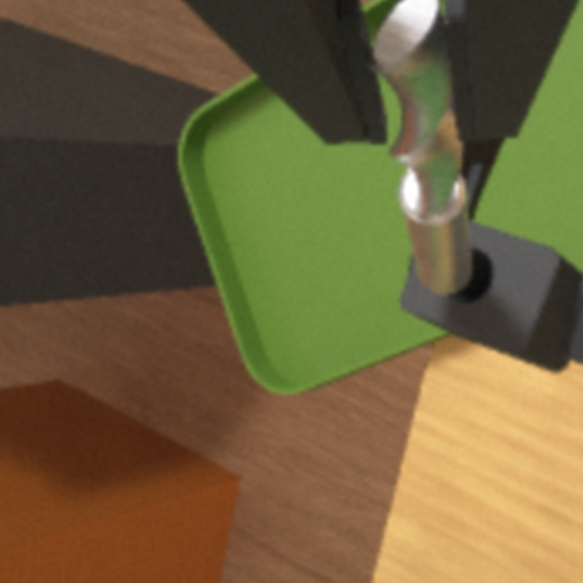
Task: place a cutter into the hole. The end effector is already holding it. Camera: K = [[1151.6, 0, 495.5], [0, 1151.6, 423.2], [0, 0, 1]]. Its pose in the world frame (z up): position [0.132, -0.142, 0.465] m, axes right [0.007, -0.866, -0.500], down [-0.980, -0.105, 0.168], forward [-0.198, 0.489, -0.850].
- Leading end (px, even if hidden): (444, 269)
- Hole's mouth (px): (467, 275)
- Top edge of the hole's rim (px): (467, 247)
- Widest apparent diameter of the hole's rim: 58 px
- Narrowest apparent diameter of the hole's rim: 51 px
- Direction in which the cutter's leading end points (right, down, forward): [0.01, 0.17, 0.99]
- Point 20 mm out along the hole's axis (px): (421, 246)
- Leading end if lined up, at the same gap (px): (448, 263)
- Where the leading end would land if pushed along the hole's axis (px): (464, 281)

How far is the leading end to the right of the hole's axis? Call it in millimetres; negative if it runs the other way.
-0.6

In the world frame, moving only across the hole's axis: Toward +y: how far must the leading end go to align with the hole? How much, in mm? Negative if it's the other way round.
-0.4

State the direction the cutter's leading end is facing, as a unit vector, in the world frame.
[-0.36, 0.46, -0.81]

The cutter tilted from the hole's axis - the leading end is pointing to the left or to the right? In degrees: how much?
21° left

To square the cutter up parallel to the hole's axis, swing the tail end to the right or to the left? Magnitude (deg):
21° left

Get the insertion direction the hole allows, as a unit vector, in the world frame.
[-0.30, 0.12, -0.95]

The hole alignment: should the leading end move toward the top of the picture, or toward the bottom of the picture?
Up

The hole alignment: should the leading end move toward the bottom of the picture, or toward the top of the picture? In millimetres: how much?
1.0 mm up

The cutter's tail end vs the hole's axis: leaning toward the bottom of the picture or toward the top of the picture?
Up

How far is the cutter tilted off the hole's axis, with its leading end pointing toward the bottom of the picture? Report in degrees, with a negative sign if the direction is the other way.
+2
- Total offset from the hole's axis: 1.2 mm
